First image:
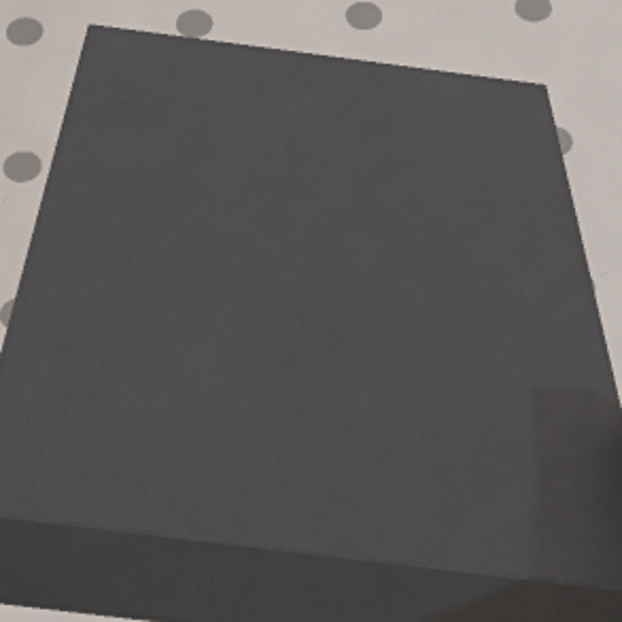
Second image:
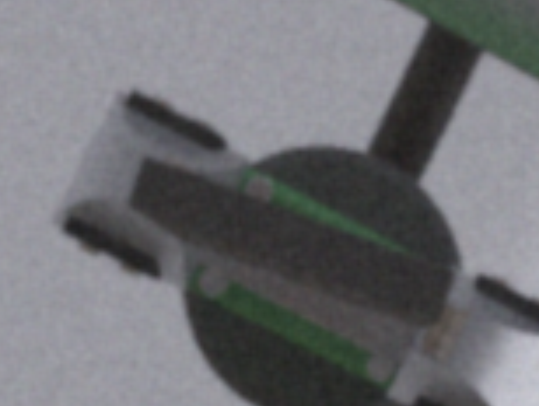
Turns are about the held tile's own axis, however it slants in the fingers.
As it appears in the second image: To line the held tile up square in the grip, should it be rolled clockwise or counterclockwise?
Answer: clockwise
